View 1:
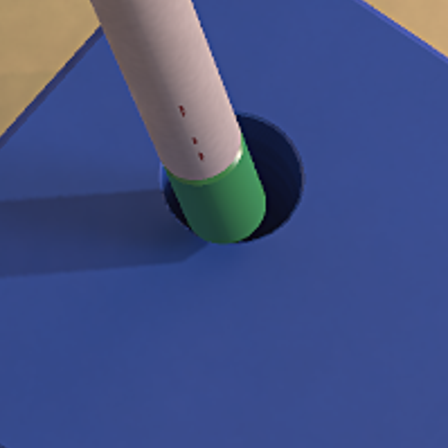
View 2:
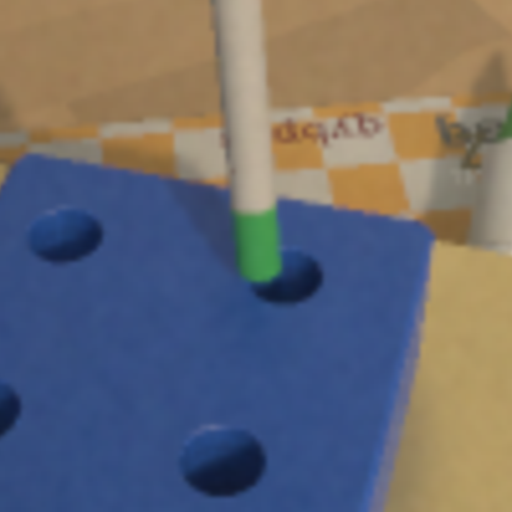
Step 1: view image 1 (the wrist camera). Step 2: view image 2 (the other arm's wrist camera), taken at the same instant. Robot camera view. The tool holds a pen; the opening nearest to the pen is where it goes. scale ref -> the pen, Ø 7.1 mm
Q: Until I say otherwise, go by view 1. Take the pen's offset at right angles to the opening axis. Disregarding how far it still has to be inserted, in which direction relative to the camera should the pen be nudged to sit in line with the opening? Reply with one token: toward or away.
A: away
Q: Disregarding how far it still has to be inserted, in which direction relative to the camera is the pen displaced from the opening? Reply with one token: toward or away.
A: toward
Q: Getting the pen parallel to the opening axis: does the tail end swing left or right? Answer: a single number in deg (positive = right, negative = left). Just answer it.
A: 13
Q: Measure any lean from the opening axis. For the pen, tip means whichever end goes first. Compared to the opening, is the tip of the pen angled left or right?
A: Right.
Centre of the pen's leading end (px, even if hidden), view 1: (227, 211)
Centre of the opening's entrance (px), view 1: (231, 176)
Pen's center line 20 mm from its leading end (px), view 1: (184, 105)
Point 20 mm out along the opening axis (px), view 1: (245, 73)
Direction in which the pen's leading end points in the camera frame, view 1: [0.13, 0.54, 0.83]
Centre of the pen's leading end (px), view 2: (259, 273)
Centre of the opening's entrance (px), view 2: (284, 275)
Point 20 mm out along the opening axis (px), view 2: (284, 185)
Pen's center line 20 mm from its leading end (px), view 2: (250, 164)
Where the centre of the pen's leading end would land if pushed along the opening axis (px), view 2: (259, 280)
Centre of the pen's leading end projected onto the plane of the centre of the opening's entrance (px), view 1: (226, 220)
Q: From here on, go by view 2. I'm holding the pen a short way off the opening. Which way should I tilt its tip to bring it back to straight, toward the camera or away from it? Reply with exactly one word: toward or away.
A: away
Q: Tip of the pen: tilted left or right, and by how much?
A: Right by 4°
